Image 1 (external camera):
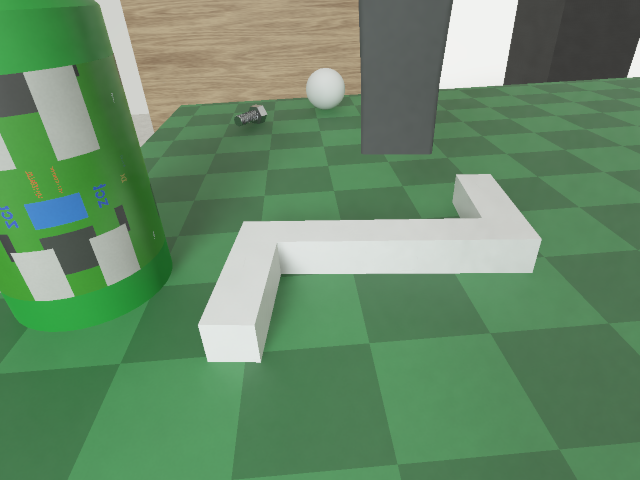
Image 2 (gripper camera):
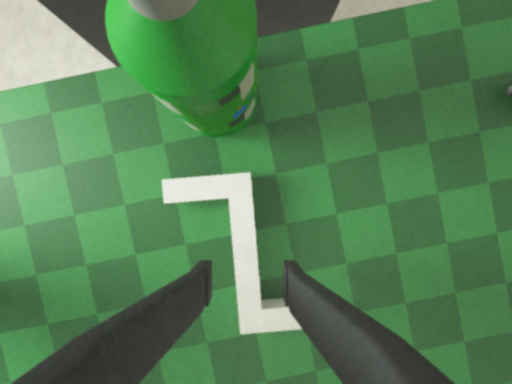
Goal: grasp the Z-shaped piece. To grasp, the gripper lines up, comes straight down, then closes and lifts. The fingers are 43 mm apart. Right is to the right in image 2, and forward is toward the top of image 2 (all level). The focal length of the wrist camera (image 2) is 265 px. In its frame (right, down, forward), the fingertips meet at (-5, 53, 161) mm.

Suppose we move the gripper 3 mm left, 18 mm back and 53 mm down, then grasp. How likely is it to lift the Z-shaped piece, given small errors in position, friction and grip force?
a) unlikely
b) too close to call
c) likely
c
